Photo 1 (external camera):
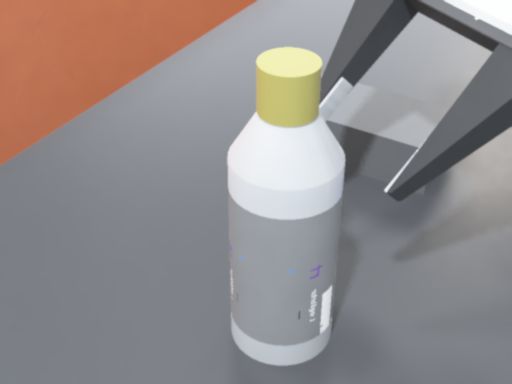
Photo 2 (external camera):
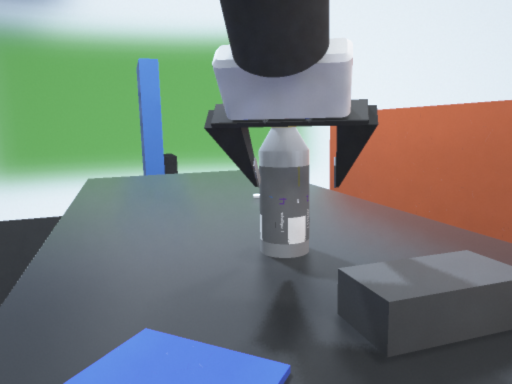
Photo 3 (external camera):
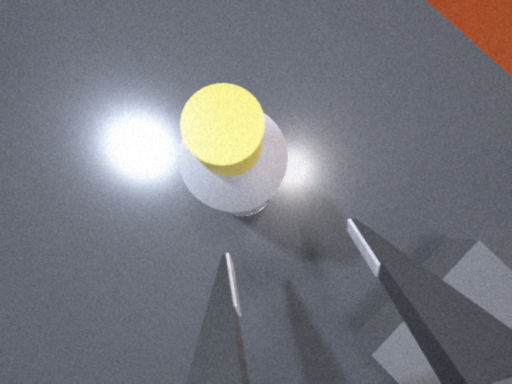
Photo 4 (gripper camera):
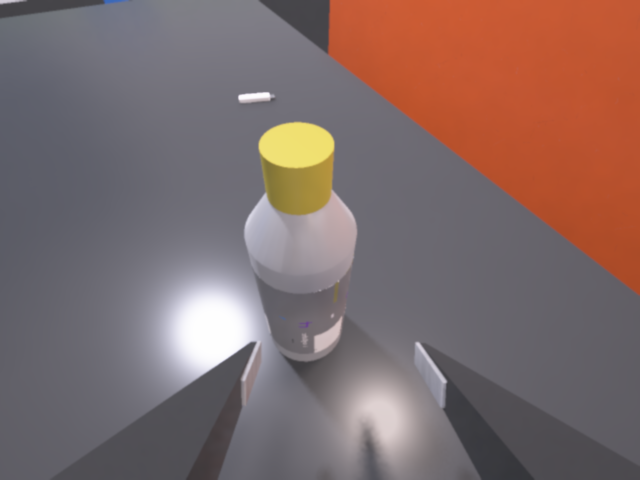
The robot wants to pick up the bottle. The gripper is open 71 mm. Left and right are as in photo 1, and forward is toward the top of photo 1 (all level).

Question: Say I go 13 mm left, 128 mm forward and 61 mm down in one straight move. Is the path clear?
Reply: No
